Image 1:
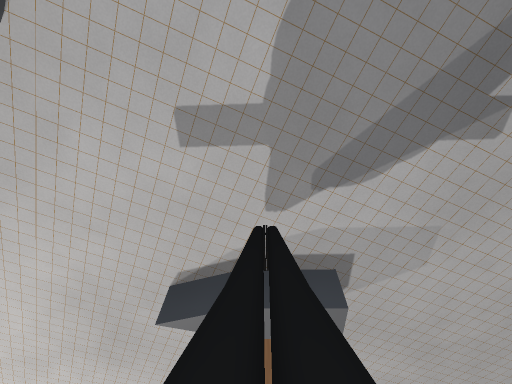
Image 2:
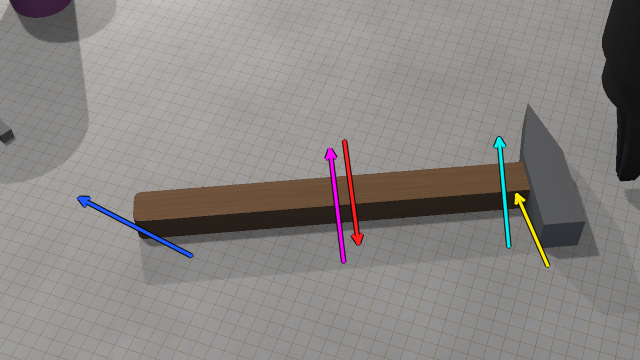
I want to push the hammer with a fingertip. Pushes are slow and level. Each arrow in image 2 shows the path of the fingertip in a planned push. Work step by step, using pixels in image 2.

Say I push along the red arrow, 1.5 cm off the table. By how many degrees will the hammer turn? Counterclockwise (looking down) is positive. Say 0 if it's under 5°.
Center of mass: (515, 186)
Path: (344, 141) to (358, 243)
Looking along the push, its line passes 10.1 cm right of the center of mass.
Pushing on the right turns it counterclockwise.
Answer: 25
